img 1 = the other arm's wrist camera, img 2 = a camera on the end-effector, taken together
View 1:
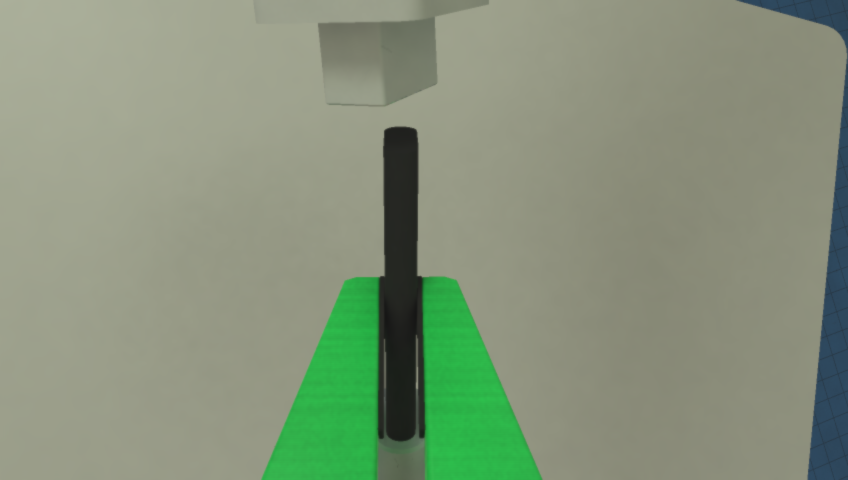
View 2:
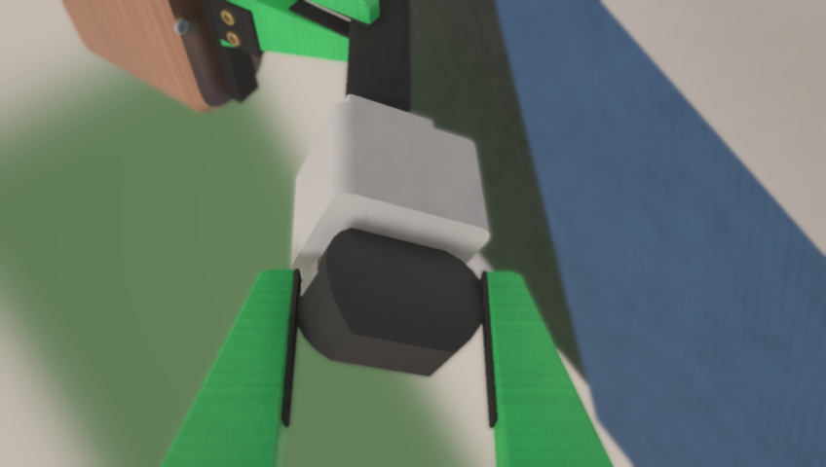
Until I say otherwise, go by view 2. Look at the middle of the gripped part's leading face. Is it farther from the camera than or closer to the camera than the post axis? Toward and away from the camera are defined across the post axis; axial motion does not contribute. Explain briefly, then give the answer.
View 2: leading end at (382, 123), post at (377, 107)
View 1: leading end at (384, 93), post at (400, 138)
Let g be the gap along the axis, d the offset away from view 2's camera, and s the offset to the right in view 2
s ≈ 1.1 mm
In view 2 it looks 3.5 mm out along the axis: 0.72 g + 0.7 d = 3.5
In view 1 it looks -2.8 mm across the axis (right is positive): 1.0 d + 0.05 s = -2.8
Solving: g = 7.6 mm, d = -2.9 mm
So: Closer

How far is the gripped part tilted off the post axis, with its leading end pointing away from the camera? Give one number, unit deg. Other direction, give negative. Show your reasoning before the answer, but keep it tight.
If it were straight, the gripped part would be seen about 47° from end-on
It's seen about 44° from end-on
Its tail end leans 47 - 44 = 3° closer to the camera, so its leading end points farther from the camera
So: 3

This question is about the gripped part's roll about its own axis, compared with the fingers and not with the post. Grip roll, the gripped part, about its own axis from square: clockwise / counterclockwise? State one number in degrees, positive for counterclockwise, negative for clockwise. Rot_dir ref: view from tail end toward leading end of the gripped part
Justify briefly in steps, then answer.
Across its leading end, its midline runs from (339, 109) to (423, 135)
Square in the fingers, that would run from (335, 123) to (427, 122)
So it's rolled about 24° clockwise
So: -24

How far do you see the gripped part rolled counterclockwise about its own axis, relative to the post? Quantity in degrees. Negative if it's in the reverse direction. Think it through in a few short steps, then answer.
Across its leading end, its midline runs from (339, 109) to (423, 135)
Matched to the post, that would run from (336, 125) to (427, 121)
So it's rolled about 26° clockwise
So: -26

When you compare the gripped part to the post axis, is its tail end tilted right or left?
Right
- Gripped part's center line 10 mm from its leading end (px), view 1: (380, 33)
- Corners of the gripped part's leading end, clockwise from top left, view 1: (323, 104), (384, 82), (439, 83), (385, 107)
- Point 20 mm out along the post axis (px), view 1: (400, 20)
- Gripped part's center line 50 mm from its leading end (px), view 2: (391, 308)
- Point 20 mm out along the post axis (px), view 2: (376, 172)
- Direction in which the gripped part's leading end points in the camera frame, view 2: [-0.05, -0.78, 0.62]
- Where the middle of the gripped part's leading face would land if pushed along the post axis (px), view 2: (382, 99)
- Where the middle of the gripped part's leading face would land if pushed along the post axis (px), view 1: (385, 136)
